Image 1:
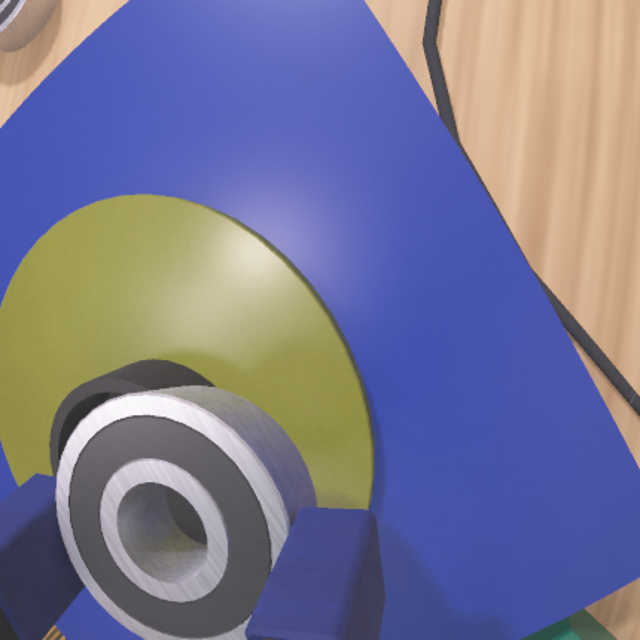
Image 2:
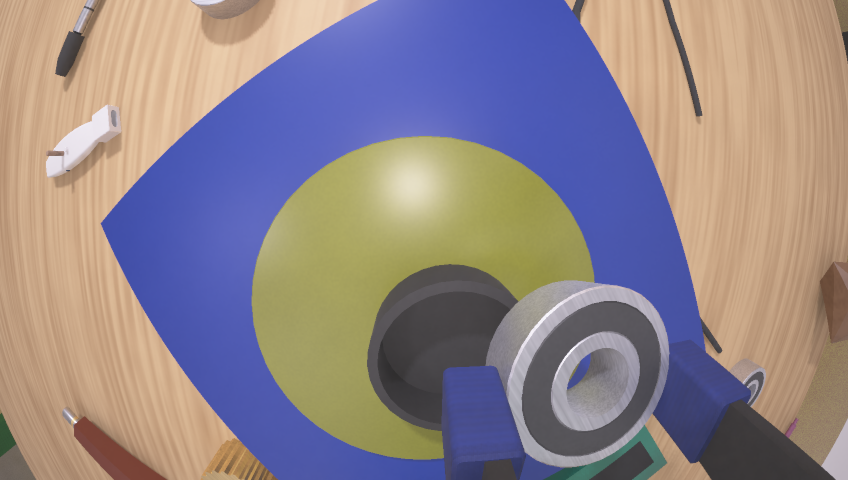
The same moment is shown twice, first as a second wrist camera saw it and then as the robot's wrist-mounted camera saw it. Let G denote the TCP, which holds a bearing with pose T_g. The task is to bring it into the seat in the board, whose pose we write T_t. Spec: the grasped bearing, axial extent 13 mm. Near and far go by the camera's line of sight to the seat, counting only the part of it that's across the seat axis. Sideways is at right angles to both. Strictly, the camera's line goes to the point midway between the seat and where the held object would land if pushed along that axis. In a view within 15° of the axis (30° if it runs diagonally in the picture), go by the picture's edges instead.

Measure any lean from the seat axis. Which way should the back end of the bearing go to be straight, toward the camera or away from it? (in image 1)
Away from the camera, by 9.1°.
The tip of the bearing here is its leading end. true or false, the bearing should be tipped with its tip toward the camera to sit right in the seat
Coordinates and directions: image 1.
true
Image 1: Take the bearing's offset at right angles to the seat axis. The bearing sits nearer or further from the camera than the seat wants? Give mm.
Nearer, 17.5 mm.
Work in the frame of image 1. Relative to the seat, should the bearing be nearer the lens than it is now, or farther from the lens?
Farther
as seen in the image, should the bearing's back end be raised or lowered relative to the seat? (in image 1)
it should be lowered.
